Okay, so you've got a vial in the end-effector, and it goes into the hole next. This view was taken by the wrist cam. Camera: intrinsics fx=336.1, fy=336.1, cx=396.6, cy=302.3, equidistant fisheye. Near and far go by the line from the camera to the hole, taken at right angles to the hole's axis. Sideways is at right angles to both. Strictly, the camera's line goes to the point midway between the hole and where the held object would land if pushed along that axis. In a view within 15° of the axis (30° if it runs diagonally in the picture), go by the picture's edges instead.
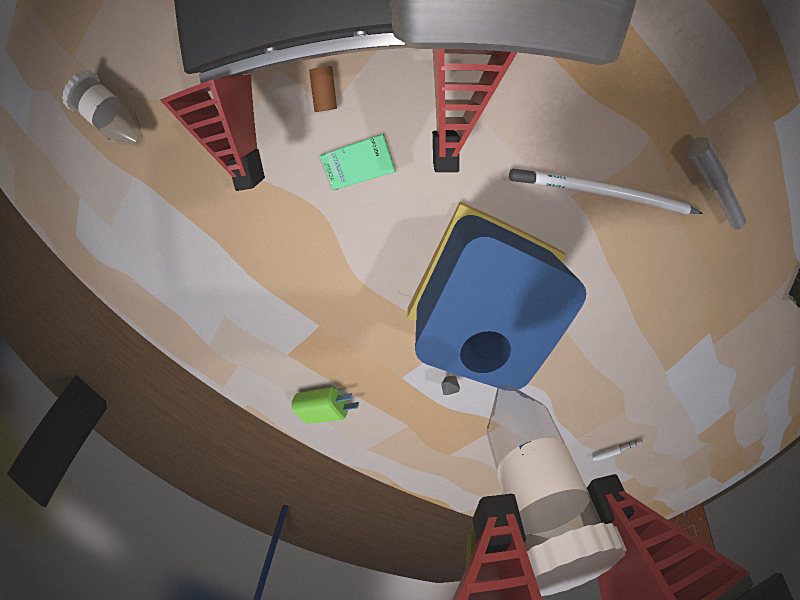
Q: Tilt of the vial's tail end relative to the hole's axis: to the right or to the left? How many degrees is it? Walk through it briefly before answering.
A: Leading end at [504, 389]
50 mm back along its center line: [538, 477]
If it were straight, that would be at [526, 484]
The difference has a component of 12.7 px to the right
At about 2.95 px/mm, that's 12.7 / 2.95 = 4.3 mm
Its tail end leans asin(4.3 / 50) = 5° that way, so its leading end points to the left
So: 5 deg right

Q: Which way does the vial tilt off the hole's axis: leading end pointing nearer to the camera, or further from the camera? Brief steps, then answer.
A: Leading end at [504, 389]
50 mm back along its center line: [538, 477]
If it were straight, that would be at [526, 484]
The difference has a component of 2.8 px nearer to the camera
At about 1.39 px/mm, that's 2.8 / 1.39 = 2.0 mm
Its tail end leans asin(2.0 / 50) = 2° that way, so its leading end points further from the camera
So: further
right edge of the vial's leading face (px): [510, 386]
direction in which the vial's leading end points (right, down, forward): [0.00, -0.40, 0.92]
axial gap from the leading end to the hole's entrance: 30.5 mm
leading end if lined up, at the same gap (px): [495, 392]
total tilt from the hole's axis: 5 deg
